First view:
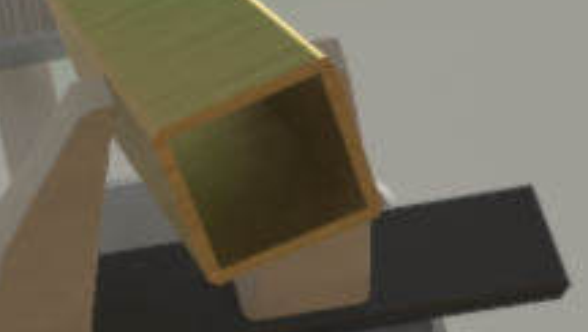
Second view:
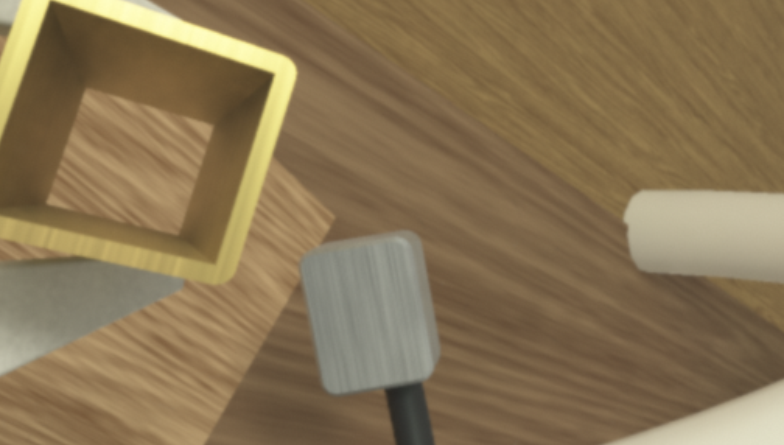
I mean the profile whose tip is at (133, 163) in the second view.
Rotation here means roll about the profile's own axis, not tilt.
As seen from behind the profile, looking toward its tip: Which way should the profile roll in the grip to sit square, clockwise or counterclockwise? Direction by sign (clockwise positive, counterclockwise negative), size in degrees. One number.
-16.1
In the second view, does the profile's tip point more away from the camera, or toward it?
away
